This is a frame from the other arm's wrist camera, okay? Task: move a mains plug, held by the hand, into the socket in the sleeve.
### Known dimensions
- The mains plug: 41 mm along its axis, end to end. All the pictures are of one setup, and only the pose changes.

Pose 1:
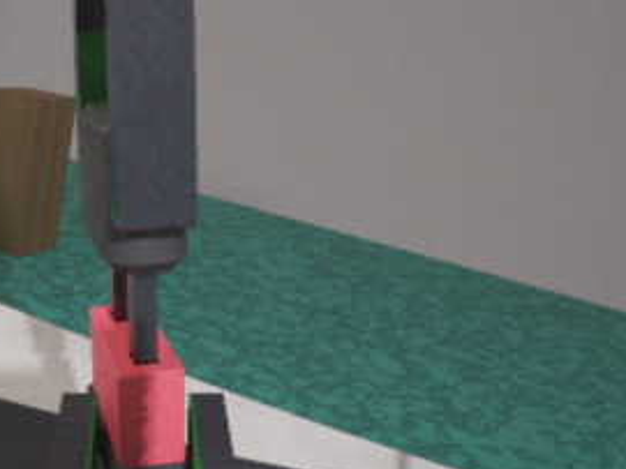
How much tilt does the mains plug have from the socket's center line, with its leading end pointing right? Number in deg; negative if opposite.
0

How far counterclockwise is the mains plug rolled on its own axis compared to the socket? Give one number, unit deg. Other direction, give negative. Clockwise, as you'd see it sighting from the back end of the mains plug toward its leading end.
0

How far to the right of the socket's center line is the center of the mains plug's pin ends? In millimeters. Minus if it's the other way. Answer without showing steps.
0

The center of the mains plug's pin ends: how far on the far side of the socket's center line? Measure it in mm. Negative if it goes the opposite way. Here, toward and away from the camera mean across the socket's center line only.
0

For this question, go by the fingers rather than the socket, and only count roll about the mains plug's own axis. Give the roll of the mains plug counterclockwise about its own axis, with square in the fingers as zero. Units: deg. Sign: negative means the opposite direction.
0

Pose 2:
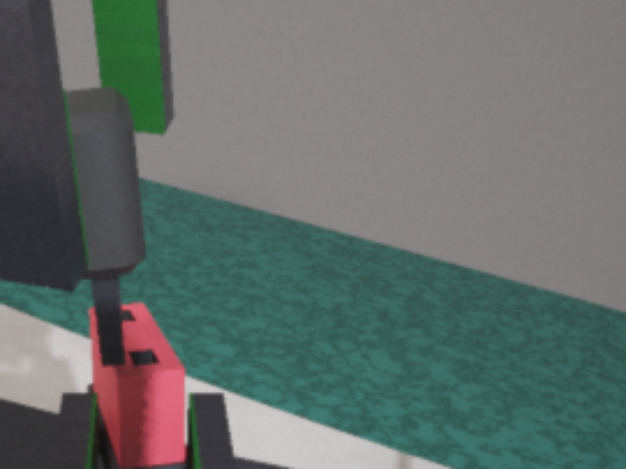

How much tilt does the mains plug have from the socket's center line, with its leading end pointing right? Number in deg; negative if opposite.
4

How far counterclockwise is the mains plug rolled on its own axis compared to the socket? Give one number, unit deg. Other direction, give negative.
-8

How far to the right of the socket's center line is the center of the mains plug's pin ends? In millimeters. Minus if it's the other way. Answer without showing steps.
-4

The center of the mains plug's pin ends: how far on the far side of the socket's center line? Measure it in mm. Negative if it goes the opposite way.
-4

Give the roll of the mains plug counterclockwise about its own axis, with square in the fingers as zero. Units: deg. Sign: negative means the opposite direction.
24

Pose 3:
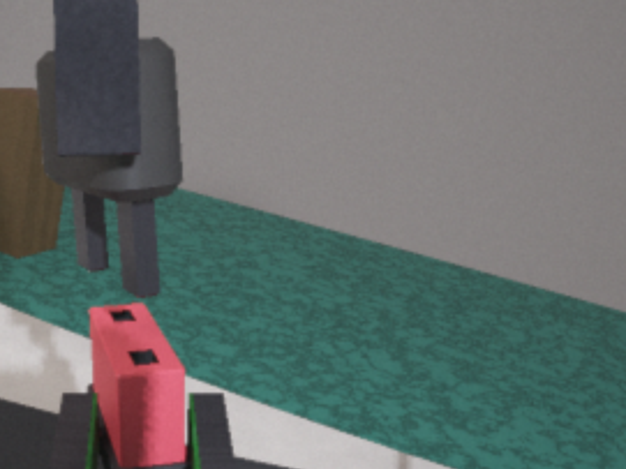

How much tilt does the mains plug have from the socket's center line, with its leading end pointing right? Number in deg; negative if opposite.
3

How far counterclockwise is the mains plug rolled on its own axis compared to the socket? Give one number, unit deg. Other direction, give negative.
14

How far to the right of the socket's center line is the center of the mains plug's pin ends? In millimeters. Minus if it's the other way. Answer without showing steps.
-3

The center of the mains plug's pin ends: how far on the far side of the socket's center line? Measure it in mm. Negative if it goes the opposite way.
-2

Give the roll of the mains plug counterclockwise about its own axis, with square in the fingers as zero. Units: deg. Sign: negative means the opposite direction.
24

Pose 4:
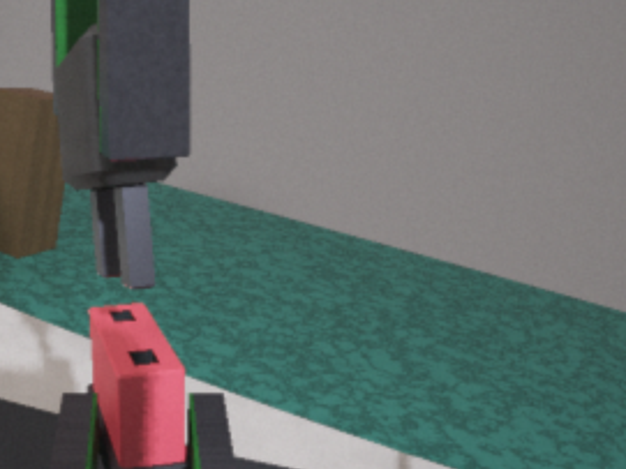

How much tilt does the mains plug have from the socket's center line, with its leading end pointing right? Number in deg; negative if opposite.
3

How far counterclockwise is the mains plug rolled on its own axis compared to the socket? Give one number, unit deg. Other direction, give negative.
4

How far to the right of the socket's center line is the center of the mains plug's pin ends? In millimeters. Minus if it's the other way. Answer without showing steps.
-1

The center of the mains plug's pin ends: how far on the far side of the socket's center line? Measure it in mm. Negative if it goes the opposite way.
-6

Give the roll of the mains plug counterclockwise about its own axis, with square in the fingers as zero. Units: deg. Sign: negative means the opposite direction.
0

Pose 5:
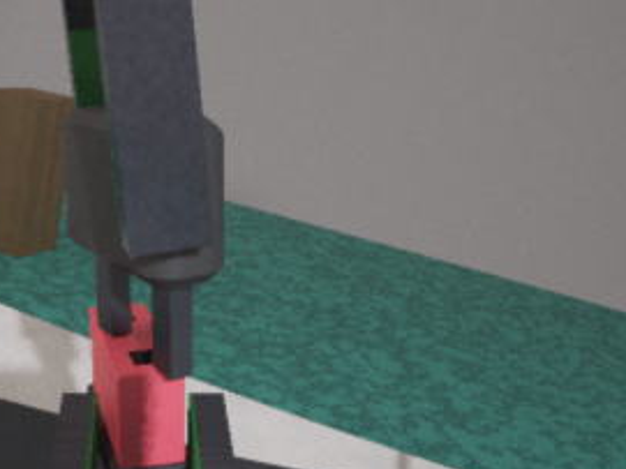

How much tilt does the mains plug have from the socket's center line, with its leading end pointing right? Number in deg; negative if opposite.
0

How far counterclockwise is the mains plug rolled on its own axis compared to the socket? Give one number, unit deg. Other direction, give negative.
16

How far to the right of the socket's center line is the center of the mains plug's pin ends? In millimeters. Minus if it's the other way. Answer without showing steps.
2

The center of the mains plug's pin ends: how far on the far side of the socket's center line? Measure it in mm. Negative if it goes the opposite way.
-9

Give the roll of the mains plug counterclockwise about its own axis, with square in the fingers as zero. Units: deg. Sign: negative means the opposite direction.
16

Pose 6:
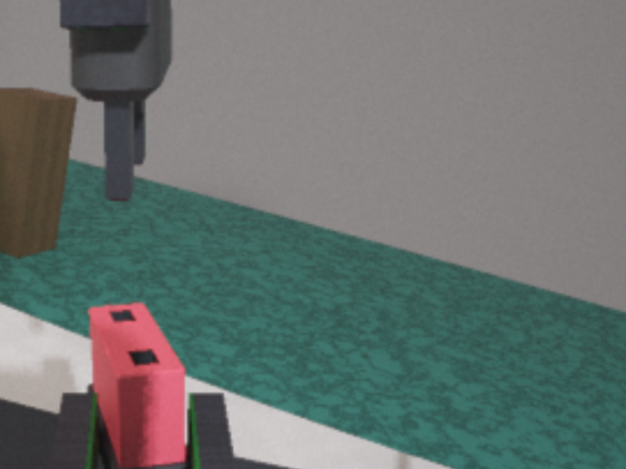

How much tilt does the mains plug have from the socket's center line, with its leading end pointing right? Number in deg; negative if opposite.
-1

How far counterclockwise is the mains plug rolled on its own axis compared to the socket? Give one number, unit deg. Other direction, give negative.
-16

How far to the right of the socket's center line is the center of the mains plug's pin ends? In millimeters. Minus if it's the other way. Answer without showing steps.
0

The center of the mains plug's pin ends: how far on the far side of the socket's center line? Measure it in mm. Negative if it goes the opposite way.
0

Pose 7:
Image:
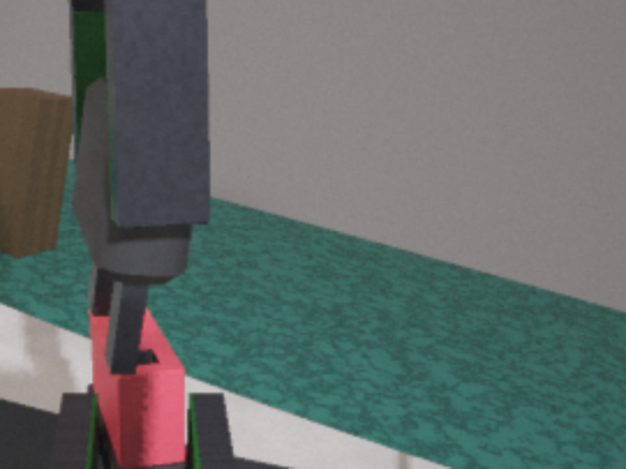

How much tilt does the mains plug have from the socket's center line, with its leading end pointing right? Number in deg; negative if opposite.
-9

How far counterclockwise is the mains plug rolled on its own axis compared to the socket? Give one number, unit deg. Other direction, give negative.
0

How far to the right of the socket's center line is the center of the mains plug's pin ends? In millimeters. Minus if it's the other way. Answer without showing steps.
-4

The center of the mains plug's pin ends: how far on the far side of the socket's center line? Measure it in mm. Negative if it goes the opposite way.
-12

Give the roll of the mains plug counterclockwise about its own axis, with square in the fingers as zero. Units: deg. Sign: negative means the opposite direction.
0
